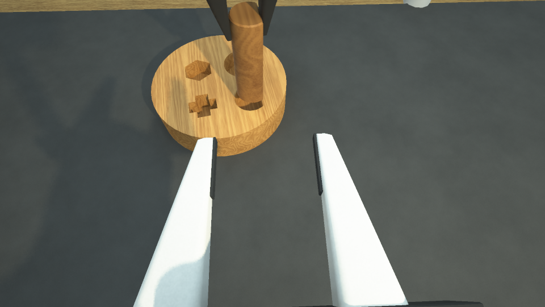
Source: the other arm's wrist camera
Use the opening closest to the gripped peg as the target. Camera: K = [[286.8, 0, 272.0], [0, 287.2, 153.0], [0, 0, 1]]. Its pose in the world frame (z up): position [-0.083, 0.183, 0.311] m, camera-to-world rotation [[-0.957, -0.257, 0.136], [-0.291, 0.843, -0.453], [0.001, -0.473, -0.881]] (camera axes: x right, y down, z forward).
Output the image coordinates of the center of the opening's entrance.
(250, 97)
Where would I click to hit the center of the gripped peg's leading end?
(252, 91)
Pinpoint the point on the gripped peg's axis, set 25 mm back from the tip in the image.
(251, 75)
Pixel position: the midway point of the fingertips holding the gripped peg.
(245, 33)
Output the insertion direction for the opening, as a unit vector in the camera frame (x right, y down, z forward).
[0.00, 0.47, 0.88]
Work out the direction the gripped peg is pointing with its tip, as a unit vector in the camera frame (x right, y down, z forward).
[-0.03, 0.49, 0.87]
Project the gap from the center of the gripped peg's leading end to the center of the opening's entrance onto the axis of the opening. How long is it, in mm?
12 mm
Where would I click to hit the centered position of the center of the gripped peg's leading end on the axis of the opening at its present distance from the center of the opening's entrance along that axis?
(249, 90)
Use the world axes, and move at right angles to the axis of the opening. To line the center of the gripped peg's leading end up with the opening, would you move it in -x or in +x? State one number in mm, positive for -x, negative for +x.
-3
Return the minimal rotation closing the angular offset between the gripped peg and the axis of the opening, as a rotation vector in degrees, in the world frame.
[-1, 1, 0]
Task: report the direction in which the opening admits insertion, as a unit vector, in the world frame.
[0.00, 0.00, -1.00]
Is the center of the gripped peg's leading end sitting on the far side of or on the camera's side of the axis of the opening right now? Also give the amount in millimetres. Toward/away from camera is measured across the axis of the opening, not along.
2 mm to the camera's side
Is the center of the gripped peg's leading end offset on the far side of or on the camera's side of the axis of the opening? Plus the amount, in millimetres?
2 mm to the camera's side
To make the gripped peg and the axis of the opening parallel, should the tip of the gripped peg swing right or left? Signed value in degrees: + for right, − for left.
2
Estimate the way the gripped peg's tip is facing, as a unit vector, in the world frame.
[0.02, 0.02, -1.00]
